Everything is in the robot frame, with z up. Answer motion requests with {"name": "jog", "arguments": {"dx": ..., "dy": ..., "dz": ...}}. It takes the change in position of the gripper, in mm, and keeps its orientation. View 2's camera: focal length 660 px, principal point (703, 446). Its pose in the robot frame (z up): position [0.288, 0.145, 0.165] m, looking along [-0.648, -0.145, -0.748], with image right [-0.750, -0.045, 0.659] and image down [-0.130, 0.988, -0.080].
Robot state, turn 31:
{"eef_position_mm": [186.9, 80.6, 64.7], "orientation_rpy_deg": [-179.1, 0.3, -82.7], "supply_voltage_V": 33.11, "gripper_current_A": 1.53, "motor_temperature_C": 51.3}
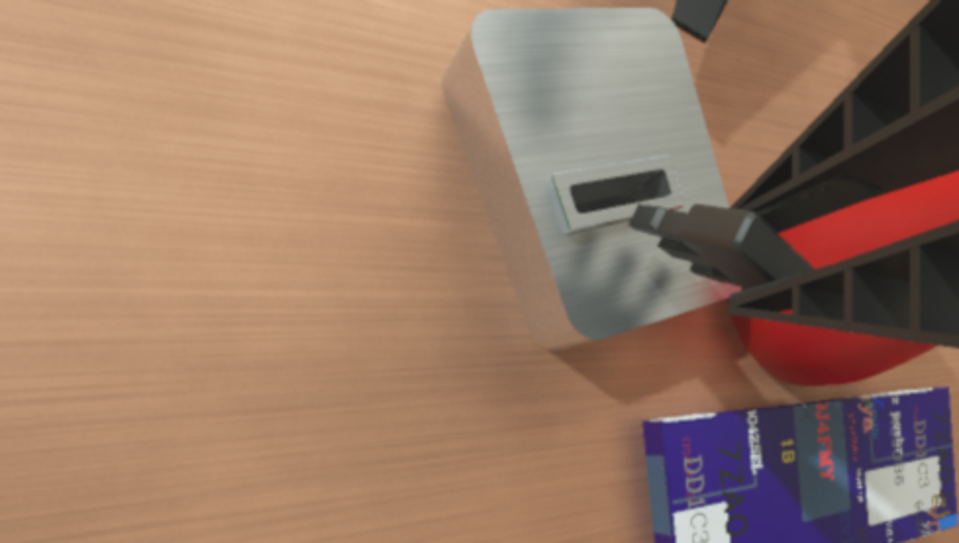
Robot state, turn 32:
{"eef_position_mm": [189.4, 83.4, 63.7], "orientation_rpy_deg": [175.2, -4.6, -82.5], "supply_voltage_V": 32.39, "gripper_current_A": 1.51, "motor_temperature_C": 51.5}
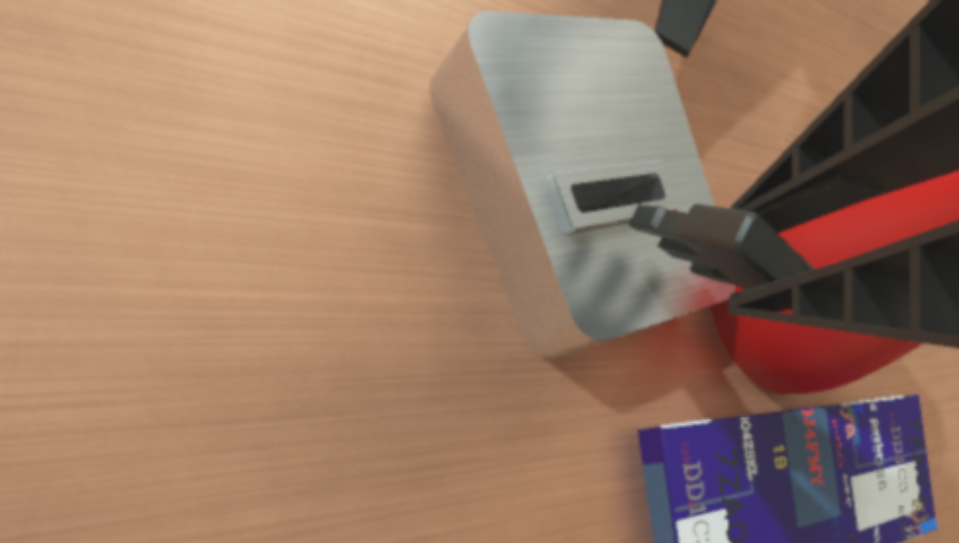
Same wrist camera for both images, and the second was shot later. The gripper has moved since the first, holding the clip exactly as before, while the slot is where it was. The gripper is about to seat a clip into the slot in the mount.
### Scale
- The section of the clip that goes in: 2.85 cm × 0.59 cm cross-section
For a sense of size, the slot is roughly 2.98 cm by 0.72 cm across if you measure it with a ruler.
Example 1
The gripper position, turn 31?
[186.9, 80.6, 64.7]

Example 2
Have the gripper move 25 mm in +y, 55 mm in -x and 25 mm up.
{"name": "jog", "arguments": {"dx": -55.0, "dy": 25.0, "dz": 25.0}}
